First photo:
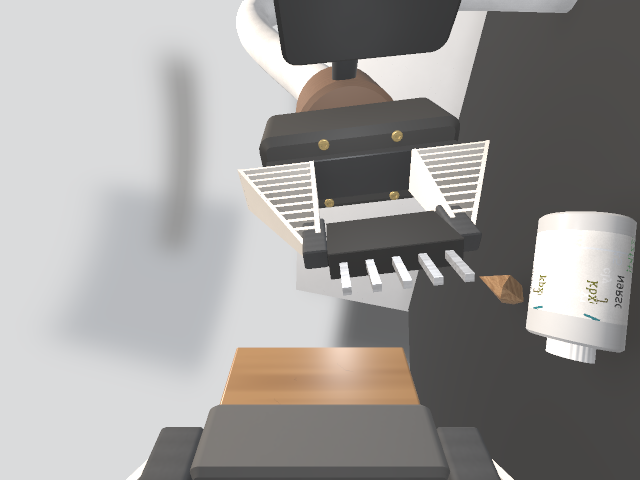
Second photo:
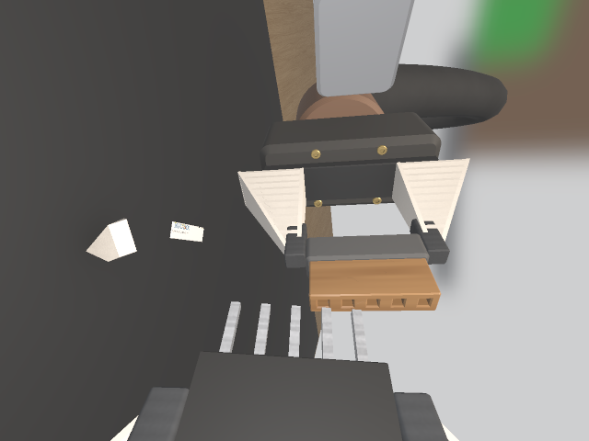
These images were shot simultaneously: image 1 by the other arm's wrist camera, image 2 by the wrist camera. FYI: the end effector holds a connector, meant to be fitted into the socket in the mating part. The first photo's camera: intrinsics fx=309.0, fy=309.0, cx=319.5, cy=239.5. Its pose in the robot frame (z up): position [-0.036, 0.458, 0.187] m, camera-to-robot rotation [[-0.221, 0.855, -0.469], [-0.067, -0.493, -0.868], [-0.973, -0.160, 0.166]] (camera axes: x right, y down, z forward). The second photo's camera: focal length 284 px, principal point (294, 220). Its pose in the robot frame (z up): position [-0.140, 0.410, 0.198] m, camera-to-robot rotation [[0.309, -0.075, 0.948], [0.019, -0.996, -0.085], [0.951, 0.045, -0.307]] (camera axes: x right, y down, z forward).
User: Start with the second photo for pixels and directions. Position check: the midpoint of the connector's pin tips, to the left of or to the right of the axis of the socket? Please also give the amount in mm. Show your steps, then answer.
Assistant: Leading end at (296, 308), socket at (372, 303)
Gap along the axis ≈ 11.8 mm
Pushed straight in, it lands at (297, 274)
Its miss has a component of 72.3 px to the left
Scale that way ≈ 3.24 px/mm
Offset = 72.3 / 3.24 = 22.3 mm
Answer: left, 22.3 mm

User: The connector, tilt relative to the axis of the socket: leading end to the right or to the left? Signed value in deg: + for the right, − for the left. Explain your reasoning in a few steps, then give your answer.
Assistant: Leading end at (296, 308)
20 mm back along its center line: (291, 391)
If it were straight, that would be at (291, 388)
The difference has a component of 0.9 px to the left
At about 4.64 px/mm, that's 0.9 / 4.64 = 0.2 mm
Its tail end leans asin(0.2 / 20) = 1° that way, so its leading end points to the right
Answer: 1

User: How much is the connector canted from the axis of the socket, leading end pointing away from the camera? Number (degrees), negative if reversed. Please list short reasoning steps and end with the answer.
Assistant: If it were straight, the connector would be seen about 54° from end-on
It's seen about 59° from end-on
Its tail end leans 59 - 54 = 5° further from the camera, so its leading end points nearer to the camera
Answer: -5

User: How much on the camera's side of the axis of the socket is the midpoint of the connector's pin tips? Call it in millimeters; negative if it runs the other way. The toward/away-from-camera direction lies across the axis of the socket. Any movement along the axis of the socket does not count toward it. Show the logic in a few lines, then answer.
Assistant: The second photo: leading end at (296, 308), socket at (372, 303)
The first photo: leading end at (407, 284), socket at (319, 358)
Let g be the gap along the axis, d the offset away from the second photo's camera, and s the offset to the right in the second photo
s ≈ -22.3 mm
In the second photo it looks -1.4 mm out along the axis: 0.81 g + 0.58 d + 0.08 s = -1.4
In the first photo it looks 18.2 mm out along the axis: 0.76 g - 0.65 d + 0.04 s = 18.2
Solving: g = 11.7 mm, d = -15.7 mm
Answer: 15.7

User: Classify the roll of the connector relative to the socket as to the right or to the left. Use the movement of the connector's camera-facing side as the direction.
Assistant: right

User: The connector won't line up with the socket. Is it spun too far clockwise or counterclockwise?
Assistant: It's spun 8° too far clockwise.
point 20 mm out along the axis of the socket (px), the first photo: (319, 306)
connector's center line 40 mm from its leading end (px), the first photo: (380, 229)
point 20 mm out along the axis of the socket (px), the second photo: (385, 366)
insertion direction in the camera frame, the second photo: [0.05, -0.60, 0.80]
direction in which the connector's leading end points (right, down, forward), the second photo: [0.05, -0.67, 0.74]
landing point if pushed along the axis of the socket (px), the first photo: (420, 315)

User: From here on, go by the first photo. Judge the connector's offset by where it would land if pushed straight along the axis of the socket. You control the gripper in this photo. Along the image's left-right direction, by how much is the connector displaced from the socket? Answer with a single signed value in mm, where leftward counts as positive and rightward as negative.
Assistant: -25.5 mm

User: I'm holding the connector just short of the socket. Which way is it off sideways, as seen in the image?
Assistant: Right.
